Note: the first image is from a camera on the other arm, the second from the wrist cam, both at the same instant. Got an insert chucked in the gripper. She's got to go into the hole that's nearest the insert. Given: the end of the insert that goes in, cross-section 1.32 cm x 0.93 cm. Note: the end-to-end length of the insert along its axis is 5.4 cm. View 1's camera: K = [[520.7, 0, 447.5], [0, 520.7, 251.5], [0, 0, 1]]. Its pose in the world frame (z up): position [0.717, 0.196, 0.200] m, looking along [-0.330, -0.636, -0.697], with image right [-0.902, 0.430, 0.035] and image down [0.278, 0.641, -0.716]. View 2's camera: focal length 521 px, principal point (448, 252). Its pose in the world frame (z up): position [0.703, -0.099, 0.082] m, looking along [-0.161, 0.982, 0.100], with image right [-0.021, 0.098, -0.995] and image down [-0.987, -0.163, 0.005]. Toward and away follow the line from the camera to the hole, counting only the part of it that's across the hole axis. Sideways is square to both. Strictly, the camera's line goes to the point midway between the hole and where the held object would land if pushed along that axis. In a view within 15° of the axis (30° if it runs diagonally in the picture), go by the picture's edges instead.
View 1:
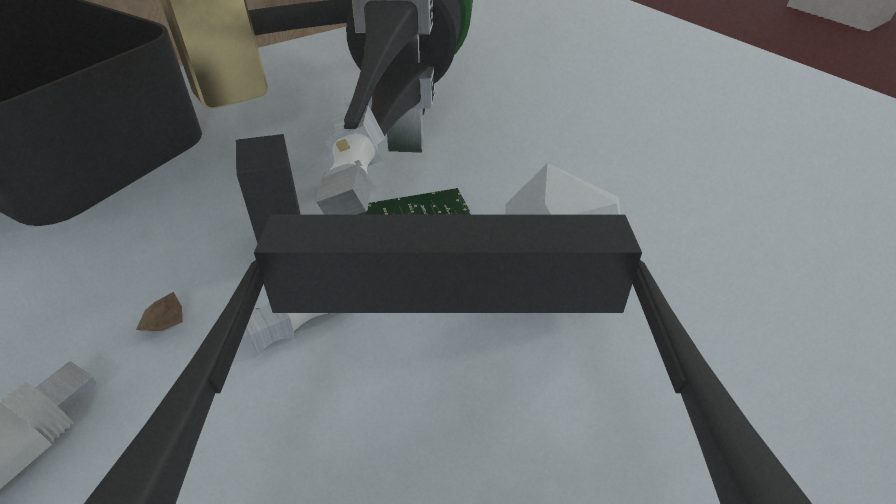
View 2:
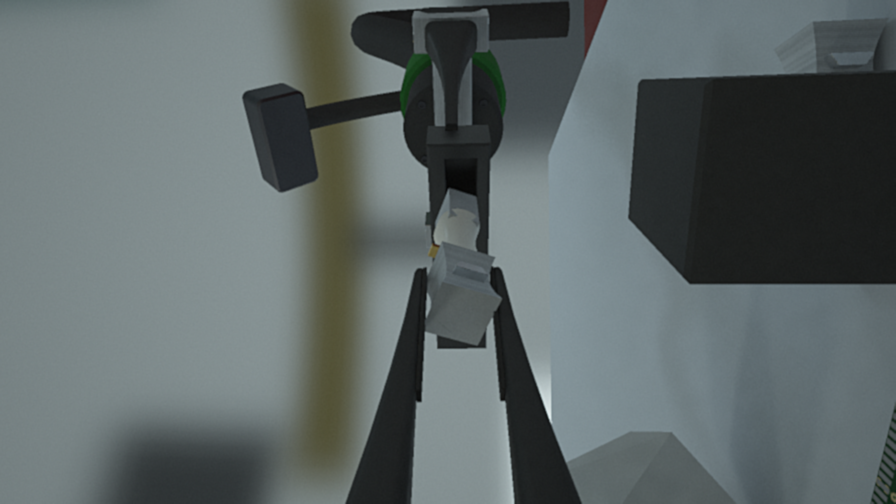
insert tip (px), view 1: (341, 206)
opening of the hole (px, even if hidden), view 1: (325, 245)
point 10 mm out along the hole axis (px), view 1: (330, 224)
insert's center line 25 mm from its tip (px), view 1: (350, 166)
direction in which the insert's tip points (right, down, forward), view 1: [0.03, 0.63, -0.78]
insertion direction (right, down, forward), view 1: [0.00, 0.64, -0.77]
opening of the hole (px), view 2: (461, 179)
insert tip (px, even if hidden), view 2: (455, 208)
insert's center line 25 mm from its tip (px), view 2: (457, 250)
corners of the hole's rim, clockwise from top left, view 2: (444, 159), (477, 158), (477, 197), (445, 198)
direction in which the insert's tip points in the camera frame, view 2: [-0.01, -0.55, 0.84]
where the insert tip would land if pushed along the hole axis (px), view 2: (455, 185)
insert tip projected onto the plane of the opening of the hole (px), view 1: (332, 239)
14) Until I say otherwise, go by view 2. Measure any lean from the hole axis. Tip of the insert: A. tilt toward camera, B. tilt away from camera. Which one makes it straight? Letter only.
A
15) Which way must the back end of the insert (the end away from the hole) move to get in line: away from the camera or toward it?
Away from the camera
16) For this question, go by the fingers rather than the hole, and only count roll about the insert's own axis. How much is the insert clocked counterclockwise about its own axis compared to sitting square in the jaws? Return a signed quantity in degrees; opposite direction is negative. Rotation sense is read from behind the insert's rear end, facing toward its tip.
-21
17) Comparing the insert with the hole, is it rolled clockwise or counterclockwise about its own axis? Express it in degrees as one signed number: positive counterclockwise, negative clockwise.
-21
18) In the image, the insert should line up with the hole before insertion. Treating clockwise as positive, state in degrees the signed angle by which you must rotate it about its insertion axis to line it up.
-21°
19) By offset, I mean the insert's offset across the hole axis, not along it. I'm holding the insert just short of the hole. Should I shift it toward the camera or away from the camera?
I should shift it toward the camera.
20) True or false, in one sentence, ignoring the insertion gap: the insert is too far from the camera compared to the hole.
True, it is too far from the camera.
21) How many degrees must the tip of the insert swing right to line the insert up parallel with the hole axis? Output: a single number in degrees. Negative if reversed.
1
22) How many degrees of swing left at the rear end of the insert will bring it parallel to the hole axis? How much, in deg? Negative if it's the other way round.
1
